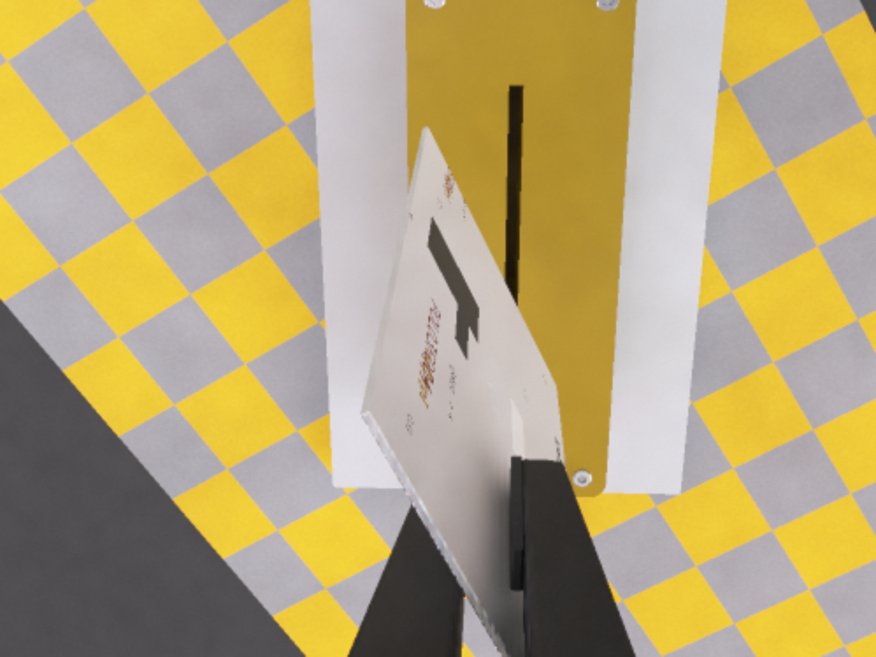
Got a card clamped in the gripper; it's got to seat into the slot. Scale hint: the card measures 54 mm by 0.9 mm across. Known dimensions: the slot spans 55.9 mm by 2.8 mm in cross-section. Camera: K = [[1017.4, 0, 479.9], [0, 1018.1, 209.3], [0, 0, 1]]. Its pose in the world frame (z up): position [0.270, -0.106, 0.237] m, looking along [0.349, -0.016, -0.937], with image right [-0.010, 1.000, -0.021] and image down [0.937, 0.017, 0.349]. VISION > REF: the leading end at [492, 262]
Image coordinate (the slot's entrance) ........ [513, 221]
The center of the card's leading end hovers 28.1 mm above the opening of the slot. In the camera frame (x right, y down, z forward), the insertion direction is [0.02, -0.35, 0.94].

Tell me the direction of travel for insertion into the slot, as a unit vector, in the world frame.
[0.00, 0.00, -1.00]
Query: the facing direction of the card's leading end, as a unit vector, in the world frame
[-0.02, -0.01, -1.00]
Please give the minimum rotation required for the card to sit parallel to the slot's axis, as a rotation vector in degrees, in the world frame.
[1, -1, 0]
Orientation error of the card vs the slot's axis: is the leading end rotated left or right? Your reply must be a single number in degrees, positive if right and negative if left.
-1
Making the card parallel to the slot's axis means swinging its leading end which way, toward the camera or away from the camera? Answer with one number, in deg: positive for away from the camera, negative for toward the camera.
1
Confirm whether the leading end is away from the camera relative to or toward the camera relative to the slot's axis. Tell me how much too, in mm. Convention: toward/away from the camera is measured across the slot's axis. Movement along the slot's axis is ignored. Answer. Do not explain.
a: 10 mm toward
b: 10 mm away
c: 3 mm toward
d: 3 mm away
c
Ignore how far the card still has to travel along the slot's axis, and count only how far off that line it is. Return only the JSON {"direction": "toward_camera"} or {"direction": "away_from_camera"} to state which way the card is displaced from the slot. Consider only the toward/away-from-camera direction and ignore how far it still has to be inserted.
{"direction": "toward_camera"}
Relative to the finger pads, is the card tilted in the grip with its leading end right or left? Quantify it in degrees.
1° left
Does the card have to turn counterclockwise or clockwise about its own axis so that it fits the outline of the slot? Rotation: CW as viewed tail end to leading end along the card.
clockwise
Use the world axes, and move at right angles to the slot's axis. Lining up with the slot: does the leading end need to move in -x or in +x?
+x
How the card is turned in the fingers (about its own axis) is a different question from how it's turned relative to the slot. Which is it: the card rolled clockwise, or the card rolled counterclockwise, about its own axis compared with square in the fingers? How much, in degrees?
25° counterclockwise
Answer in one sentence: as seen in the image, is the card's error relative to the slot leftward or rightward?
Its error is leftward.
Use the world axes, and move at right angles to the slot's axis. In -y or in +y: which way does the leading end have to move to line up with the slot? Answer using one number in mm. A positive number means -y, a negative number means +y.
-4
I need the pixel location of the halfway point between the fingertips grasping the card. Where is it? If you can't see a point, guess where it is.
[496, 474]
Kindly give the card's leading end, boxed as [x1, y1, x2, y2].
[426, 132, 553, 380]
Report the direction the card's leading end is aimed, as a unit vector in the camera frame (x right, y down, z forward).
[0.01, -0.36, 0.93]
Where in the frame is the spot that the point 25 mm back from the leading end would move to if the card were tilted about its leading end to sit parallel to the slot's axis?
[491, 328]
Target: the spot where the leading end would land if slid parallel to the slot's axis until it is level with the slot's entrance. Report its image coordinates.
[494, 206]
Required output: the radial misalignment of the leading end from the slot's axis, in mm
5
